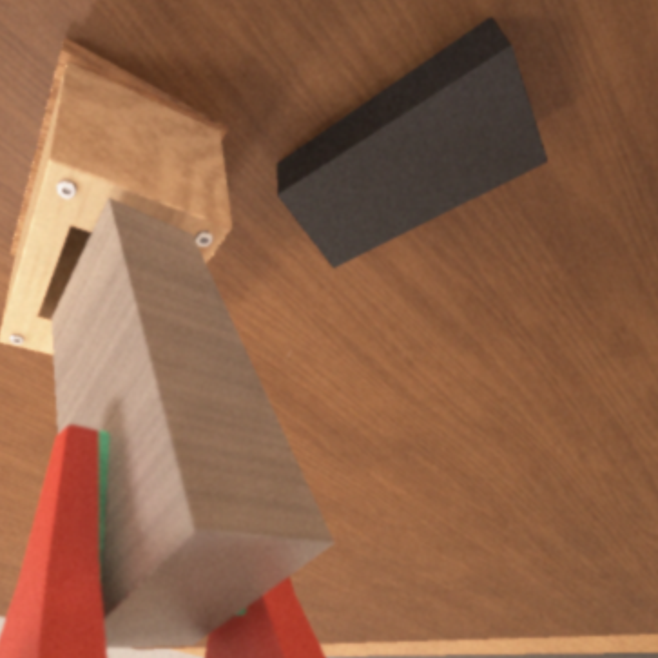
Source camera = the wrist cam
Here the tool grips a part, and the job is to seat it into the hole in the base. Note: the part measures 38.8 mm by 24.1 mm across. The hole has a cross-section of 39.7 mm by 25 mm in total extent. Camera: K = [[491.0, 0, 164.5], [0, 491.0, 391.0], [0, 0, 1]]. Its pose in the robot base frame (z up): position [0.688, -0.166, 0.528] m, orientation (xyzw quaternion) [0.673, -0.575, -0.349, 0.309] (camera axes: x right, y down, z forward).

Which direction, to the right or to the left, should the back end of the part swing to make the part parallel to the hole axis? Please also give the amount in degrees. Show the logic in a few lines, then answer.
Tip at (118, 278)
50 mm back along its center line: (150, 415)
If it were straight, that would be at (111, 445)
The difference has a component of 34.6 px to the right
At about 4.73 px/mm, that's 34.6 / 4.73 = 7.3 mm
Its back end leans asin(7.3 / 50) = 8° that way, so its tip points to the left
Final answer: Left, 8°
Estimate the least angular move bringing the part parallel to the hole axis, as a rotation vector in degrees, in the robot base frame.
[-9, -12, -2]
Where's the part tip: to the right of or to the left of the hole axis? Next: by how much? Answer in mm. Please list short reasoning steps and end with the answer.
Tip at (118, 278), hole at (93, 288)
Gap along the axis ≈ 6.9 mm
Pushed straight in, it lands at (119, 260)
Its miss has a component of 24.5 px to the right
Scale that way ≈ 3.49 px/mm
Offset = 24.5 / 3.49 = 7.0 mm
Final answer: Right, 7.0 mm
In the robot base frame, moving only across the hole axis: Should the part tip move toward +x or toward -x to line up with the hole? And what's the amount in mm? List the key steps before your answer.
Move to the right ≈ -7.0 mm, along [-0.05, -0.99, -0.14]
Move away from the viewer ≈ 12.2 mm, along [-1.00, 0.06, -0.04]
x: -7.0 × -0.05 + 12.2 × -1.0 = -11.8 mm
Final answer: -x, 11.8 mm
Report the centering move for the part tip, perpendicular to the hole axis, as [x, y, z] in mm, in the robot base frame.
[-11.8, 7.6, 0.5]
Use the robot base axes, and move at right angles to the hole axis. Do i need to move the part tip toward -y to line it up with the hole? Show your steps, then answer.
Move to the right ≈ -7.0 mm, along [-0.05, -0.99, -0.14]
Move away from the viewer ≈ 12.2 mm, along [-1.00, 0.06, -0.04]
y: -7.0 × -0.99 + 12.2 × 0.06 = 7.7 mm
Final answer: No
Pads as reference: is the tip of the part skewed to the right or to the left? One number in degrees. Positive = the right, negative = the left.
-3
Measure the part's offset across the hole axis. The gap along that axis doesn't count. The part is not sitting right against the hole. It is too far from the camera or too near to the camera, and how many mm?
Too near to the camera, by 12.2 mm.
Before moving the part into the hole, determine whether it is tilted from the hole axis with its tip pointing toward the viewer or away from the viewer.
Away
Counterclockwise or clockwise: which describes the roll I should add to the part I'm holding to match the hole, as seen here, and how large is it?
Counterclockwise, 6°.
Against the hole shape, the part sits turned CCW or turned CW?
CW
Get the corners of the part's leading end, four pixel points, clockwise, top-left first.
(108, 196), (192, 233), (127, 341), (51, 319)
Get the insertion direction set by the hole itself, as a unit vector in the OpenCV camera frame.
[-0.02, -0.85, 0.52]
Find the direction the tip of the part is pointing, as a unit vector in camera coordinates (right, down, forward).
[-0.19, -0.72, 0.67]
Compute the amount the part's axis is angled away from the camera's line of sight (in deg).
34°
